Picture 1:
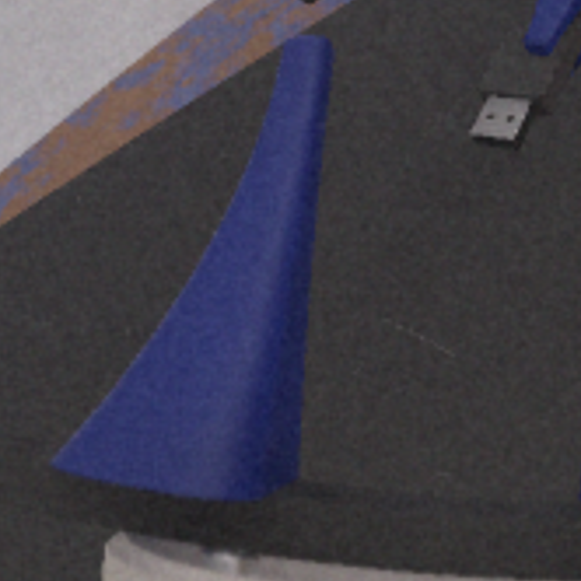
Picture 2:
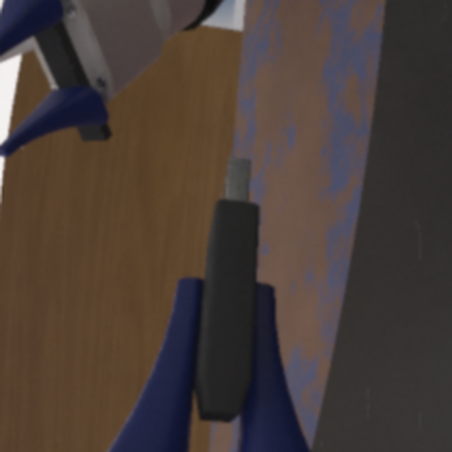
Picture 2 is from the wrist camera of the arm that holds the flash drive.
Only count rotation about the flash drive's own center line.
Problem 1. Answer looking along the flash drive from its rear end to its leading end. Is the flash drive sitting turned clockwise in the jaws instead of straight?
yes
